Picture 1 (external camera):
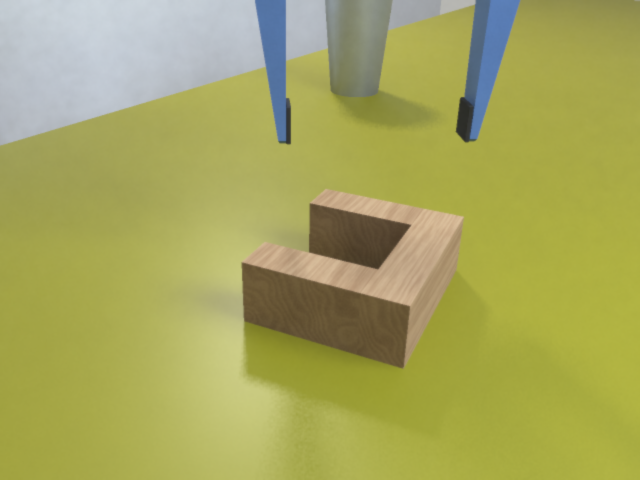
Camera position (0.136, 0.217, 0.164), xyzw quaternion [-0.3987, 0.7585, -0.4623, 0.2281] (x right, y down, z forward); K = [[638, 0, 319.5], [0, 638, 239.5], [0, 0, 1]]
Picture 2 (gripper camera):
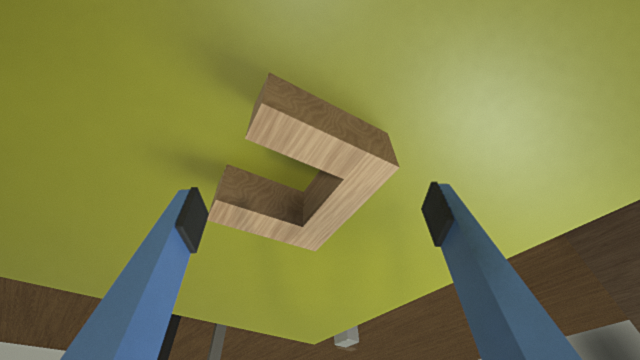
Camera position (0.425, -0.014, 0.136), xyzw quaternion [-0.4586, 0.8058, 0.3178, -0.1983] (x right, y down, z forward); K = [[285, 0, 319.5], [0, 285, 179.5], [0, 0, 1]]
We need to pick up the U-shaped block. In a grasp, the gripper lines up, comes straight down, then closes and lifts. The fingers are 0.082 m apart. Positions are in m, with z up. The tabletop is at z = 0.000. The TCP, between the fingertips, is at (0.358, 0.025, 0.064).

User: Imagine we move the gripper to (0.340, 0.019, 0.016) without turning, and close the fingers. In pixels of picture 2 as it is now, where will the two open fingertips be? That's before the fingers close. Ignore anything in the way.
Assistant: (261, 146) and (417, 143)

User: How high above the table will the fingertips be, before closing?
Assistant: 0.016 m

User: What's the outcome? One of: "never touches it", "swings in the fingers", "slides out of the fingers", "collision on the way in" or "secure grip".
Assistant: secure grip

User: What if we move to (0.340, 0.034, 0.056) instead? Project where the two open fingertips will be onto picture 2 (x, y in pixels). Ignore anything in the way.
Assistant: (223, 216) and (410, 212)

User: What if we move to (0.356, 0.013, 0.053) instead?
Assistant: (237, 171) and (447, 166)

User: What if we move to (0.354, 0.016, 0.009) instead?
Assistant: (250, 117) and (411, 114)

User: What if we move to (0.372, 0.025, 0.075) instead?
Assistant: (159, 199) and (421, 193)

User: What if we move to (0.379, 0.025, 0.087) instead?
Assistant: (119, 216) and (427, 209)

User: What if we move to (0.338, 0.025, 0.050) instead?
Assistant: (245, 200) and (427, 196)

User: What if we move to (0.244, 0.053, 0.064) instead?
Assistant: (304, 315) and (430, 312)

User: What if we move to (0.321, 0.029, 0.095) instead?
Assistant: (246, 321) and (464, 315)
